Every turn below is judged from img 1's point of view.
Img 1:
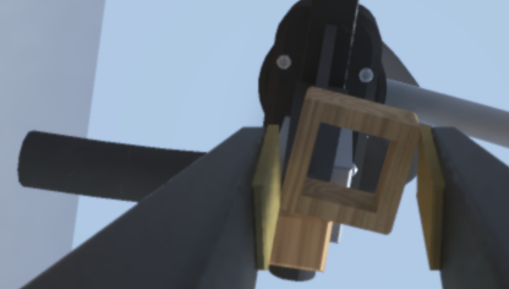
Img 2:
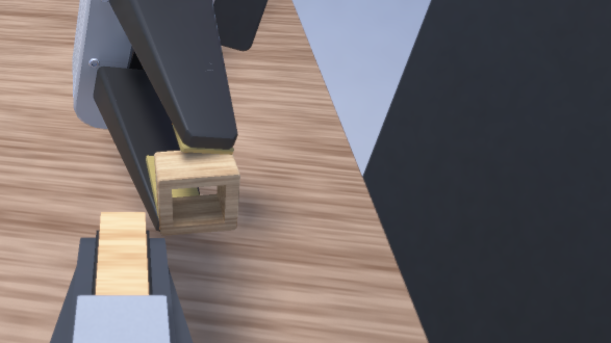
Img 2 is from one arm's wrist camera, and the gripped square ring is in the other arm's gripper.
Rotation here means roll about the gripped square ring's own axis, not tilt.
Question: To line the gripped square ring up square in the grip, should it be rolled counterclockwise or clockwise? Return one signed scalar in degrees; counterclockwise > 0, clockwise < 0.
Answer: 15
